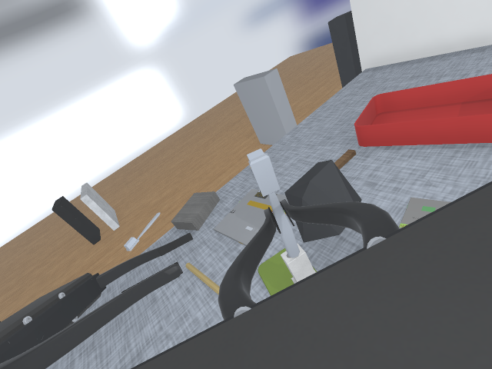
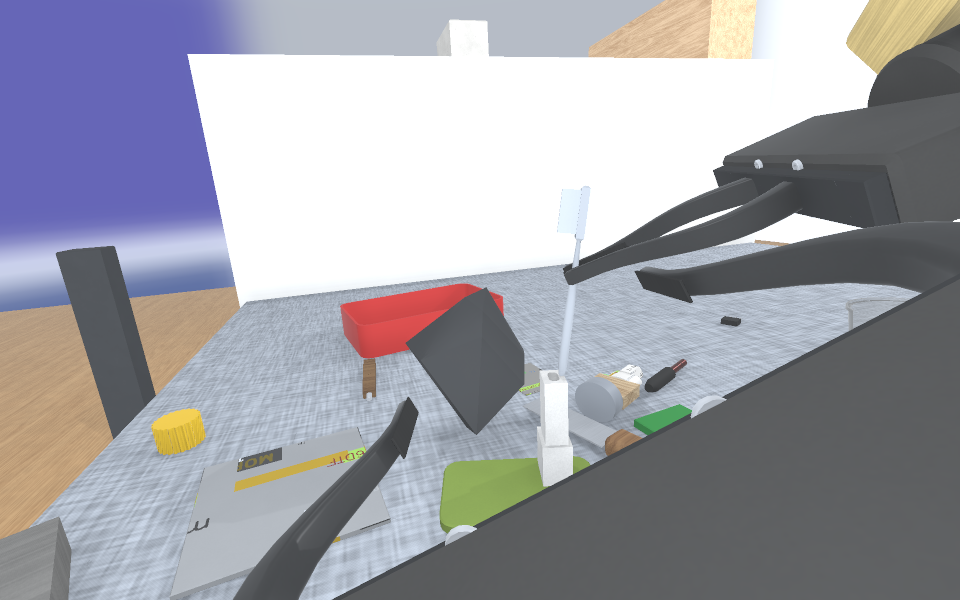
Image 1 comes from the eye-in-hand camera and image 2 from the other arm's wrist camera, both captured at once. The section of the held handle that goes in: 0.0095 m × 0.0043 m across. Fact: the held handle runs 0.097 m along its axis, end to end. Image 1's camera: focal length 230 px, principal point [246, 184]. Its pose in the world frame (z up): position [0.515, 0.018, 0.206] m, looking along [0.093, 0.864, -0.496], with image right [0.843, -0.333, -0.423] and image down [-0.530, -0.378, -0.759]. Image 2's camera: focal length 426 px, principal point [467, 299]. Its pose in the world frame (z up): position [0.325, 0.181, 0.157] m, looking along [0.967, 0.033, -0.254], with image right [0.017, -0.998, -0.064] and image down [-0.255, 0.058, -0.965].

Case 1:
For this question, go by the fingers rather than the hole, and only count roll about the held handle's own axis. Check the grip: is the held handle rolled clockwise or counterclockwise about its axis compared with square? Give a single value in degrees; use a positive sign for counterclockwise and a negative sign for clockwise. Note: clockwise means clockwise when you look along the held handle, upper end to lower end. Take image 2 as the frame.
-1
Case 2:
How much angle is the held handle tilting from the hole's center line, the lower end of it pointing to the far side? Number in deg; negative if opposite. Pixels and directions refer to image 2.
-4
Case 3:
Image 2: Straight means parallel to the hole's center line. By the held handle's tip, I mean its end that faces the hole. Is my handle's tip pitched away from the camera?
No.
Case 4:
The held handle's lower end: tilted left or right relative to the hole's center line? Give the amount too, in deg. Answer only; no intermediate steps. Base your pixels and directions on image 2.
left, 7 degrees
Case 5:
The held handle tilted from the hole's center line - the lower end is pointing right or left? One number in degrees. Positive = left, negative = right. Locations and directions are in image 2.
7
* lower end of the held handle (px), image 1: [294, 255]
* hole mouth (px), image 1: [292, 253]
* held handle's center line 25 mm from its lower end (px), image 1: [287, 237]
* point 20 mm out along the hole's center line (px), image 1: [284, 237]
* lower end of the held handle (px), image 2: [561, 374]
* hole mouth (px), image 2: [553, 376]
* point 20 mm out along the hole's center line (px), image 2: [552, 341]
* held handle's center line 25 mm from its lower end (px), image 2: [567, 329]
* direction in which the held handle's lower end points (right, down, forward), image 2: [-0.08, 0.97, 0.21]
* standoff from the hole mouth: 0.0011 m
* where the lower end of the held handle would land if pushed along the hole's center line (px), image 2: [561, 376]
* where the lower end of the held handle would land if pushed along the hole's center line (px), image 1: [295, 256]
